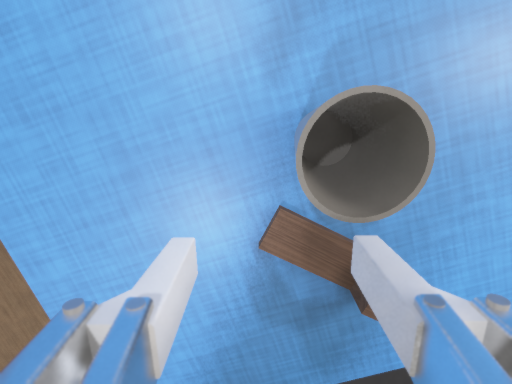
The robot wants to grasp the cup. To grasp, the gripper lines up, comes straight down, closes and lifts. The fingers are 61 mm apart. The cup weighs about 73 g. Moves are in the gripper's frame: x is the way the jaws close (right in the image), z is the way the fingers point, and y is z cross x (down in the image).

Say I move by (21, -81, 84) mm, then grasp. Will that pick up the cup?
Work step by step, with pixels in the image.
Open fingertips: (251, 62) and (354, 60)
Their height above the table: 79 mm
Way in: clear.
Between the pads: nothing. They close 7 mm to the side of it.
Answer: No.

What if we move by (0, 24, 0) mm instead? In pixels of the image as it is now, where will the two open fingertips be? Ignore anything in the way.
(200, 307) and (347, 306)

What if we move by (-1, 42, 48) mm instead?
(215, 280) and (319, 279)

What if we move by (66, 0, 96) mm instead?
(316, 188) and (403, 187)

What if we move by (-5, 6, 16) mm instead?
(193, 250) and (329, 249)

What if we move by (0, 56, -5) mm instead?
(203, 378) and (345, 377)

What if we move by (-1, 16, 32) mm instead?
(209, 253) and (327, 252)

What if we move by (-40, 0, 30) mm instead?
(128, 227) and (251, 225)
